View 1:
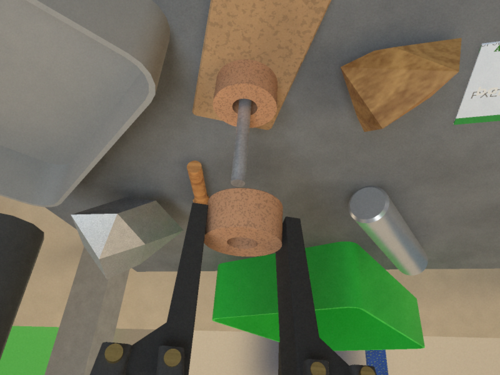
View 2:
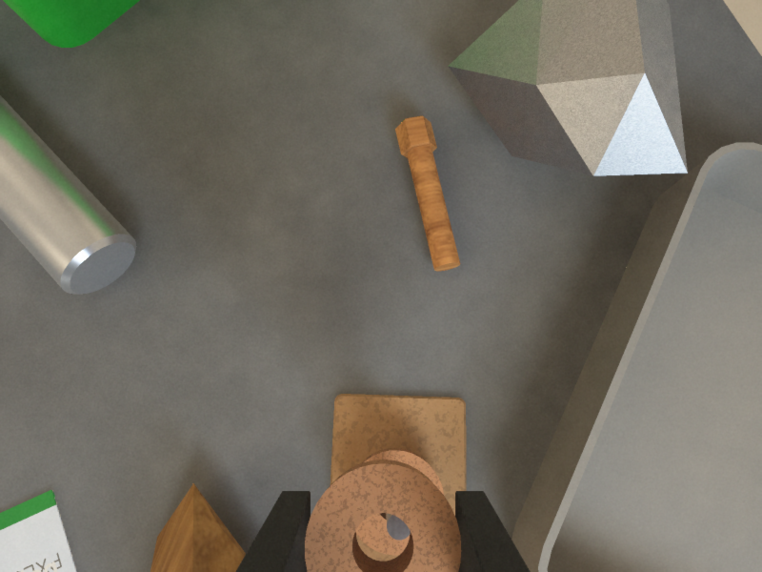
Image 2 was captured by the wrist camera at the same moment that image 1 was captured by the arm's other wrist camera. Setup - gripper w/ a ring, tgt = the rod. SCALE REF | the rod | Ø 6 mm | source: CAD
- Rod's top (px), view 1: (238, 183)
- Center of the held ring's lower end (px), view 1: (245, 206)
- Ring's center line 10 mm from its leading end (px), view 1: (243, 228)
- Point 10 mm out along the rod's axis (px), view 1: (236, 204)
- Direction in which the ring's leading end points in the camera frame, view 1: [0.06, -0.86, 0.51]
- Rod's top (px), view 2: (399, 526)
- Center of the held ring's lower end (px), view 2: (382, 531)
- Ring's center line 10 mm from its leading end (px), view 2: (382, 540)
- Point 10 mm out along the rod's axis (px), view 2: (400, 534)
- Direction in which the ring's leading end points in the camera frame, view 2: [0.00, 0.25, 0.97]
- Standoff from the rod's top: 9.8 mm
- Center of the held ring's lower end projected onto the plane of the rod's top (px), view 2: (382, 523)
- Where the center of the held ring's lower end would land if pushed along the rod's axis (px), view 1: (246, 185)
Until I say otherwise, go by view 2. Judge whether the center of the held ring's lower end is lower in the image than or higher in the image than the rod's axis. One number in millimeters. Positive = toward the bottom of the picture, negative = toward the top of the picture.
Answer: -0.6
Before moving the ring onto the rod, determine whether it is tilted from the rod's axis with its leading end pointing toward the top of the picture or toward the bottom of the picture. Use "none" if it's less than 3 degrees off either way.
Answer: none
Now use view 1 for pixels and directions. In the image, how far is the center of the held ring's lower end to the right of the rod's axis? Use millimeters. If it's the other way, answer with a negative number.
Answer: 3.8
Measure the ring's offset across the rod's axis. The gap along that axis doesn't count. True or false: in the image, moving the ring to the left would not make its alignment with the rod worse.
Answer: True
